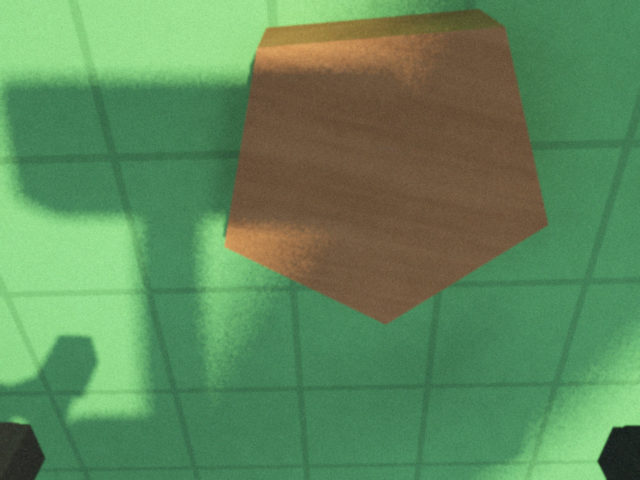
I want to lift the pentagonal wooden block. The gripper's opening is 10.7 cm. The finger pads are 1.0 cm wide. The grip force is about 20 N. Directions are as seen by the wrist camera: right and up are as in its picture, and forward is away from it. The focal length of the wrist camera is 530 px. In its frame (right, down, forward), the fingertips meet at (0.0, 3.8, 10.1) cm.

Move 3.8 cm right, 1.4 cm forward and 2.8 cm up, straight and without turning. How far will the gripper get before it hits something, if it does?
All the way

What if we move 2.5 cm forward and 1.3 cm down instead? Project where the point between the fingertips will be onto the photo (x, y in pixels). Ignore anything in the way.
(320, 456)

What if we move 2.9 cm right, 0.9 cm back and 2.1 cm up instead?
(490, 341)

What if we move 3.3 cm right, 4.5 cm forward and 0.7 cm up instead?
(442, 353)

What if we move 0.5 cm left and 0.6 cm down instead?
(295, 472)

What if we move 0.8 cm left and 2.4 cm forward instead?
(288, 401)
